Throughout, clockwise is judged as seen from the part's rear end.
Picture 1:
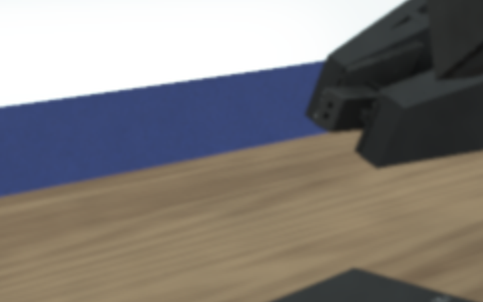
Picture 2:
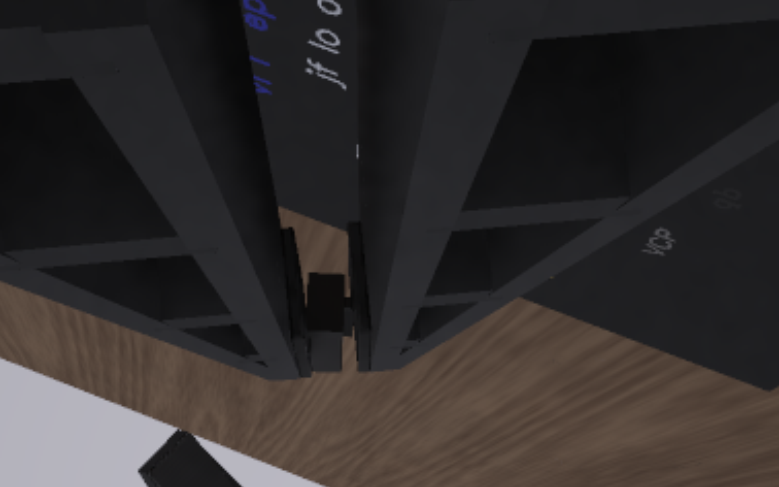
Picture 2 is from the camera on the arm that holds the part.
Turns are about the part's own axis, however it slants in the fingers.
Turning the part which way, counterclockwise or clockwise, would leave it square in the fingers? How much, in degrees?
Counterclockwise, 7°
